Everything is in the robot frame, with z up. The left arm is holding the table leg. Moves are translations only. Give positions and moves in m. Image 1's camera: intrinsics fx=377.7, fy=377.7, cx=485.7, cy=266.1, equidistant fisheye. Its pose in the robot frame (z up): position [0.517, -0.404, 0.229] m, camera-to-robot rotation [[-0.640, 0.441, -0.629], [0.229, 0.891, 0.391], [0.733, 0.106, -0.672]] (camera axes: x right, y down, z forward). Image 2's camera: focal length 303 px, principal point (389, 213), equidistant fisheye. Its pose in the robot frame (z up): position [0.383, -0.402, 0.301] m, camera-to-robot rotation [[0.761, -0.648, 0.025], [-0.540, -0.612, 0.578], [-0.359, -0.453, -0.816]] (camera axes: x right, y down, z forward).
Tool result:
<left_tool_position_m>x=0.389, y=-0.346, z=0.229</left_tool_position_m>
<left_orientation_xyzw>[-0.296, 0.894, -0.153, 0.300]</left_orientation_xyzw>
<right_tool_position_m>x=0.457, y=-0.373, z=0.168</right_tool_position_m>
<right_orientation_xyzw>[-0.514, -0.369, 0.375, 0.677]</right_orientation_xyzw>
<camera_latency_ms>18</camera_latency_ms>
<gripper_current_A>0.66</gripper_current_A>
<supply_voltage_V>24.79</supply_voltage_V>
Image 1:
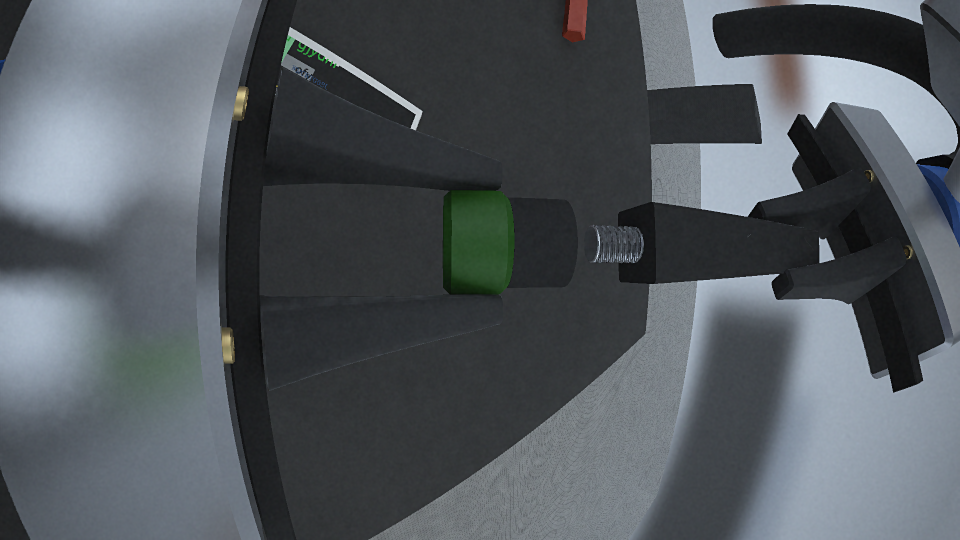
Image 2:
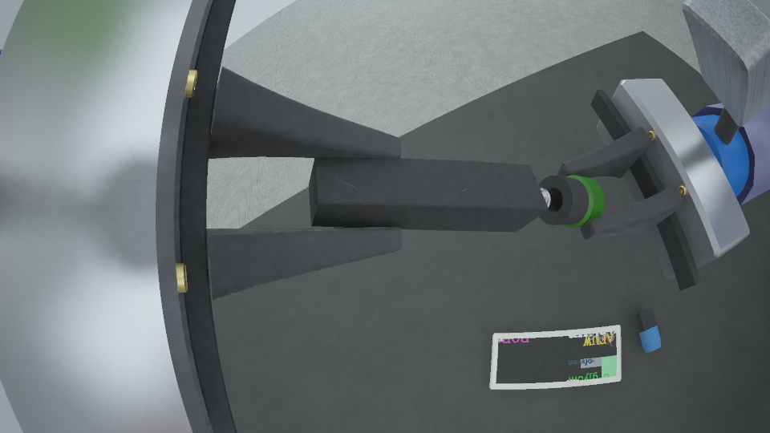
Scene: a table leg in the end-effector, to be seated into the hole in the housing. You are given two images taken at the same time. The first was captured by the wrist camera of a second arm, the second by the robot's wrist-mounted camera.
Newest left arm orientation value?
[-0.296, 0.894, -0.153, 0.300]
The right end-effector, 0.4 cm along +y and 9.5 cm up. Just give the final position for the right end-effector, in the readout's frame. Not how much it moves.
x=0.457, y=-0.369, z=0.263
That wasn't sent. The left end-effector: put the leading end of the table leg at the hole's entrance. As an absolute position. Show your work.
Now at x=0.389, y=-0.346, z=0.229
Move by x=0.005, y=-0.002, z=-0.005
x: 0.389 + 0.005 = 0.394
y: -0.346 - 0.002 = -0.348
z: 0.229 - 0.005 = 0.224
Answer: x=0.394, y=-0.348, z=0.224
